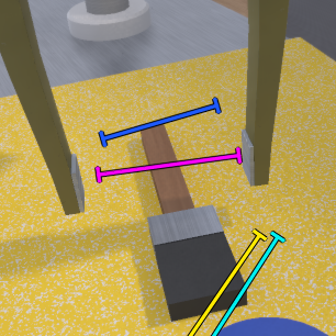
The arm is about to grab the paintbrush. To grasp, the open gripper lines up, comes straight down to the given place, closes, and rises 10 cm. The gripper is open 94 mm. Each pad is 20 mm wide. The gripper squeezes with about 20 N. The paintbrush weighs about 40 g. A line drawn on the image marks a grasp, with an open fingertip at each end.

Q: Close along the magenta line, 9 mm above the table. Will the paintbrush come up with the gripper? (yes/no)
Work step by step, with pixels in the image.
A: Open fingertips: [98, 174] and [238, 155]
Way in: clear.
The fingers overlap it by 3 mm from their tips.
Width at the pads: 18 mm
Once gripped, the pads press on it head-on.
Weight: about 40 g
Center of mass: [179, 214], 53 mm horizontally from the middle of where it's gripped
The pads can hold that.
Answer: yes
